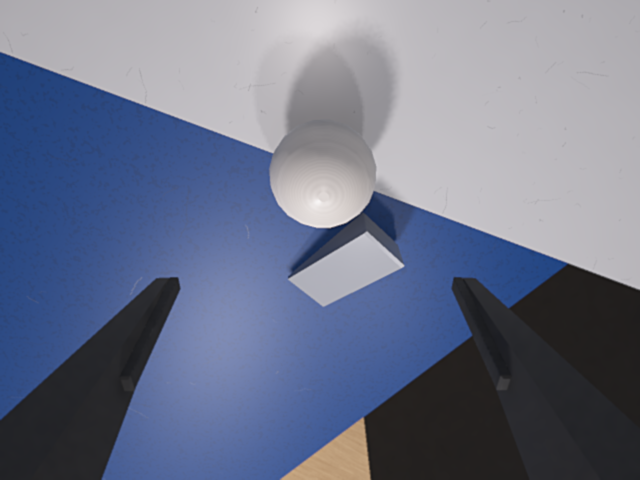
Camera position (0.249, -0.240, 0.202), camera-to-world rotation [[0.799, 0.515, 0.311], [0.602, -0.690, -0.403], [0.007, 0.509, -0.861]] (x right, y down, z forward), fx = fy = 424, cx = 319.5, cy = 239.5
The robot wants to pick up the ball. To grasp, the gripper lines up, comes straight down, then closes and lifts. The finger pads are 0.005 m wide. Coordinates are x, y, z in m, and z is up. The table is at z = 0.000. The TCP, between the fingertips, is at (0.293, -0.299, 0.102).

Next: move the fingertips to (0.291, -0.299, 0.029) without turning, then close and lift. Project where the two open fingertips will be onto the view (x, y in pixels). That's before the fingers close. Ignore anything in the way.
(221, 179) and (402, 179)

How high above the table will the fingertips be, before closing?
0.029 m

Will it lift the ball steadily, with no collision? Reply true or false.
true
